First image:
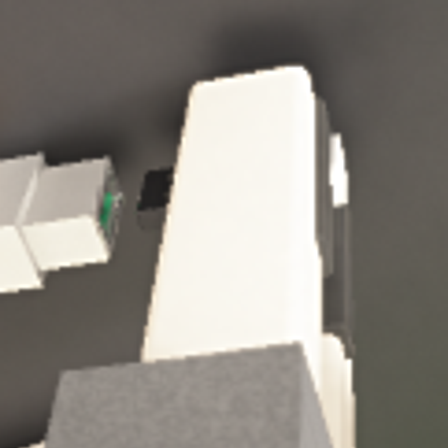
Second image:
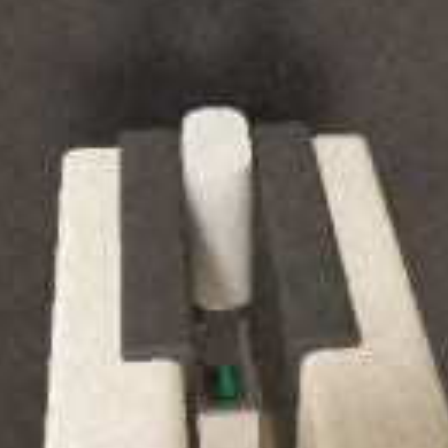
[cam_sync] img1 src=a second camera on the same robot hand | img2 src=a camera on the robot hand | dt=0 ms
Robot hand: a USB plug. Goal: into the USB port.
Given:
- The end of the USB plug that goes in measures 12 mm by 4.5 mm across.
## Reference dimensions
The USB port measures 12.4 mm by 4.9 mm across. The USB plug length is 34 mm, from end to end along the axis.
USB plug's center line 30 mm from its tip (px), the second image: (216, 167)
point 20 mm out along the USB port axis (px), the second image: (218, 262)
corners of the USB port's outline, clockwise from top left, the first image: (111, 175), (119, 197), (108, 240), (99, 218)
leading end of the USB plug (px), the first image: (144, 201)
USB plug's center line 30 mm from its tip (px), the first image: (315, 173)
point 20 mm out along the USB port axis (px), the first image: (221, 189)
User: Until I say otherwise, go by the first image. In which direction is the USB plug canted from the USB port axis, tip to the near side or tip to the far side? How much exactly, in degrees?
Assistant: far side, 0.2 deg
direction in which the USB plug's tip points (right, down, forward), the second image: [0.02, 0.84, 0.54]
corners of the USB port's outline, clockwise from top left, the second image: (199, 333), (232, 331), (240, 399), (205, 401)
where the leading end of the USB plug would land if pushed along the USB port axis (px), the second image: (219, 364)
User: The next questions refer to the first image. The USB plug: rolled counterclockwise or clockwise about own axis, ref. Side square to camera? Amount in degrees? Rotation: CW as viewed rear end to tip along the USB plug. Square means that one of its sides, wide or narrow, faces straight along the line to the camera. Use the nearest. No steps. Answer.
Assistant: counterclockwise, 34.3 deg
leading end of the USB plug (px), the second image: (219, 334)
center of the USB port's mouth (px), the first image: (110, 207)
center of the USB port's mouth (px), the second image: (219, 365)
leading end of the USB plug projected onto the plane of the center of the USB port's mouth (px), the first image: (110, 207)
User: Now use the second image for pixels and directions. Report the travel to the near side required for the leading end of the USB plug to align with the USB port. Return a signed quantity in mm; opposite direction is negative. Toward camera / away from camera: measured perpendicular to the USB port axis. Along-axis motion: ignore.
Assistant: 0.1
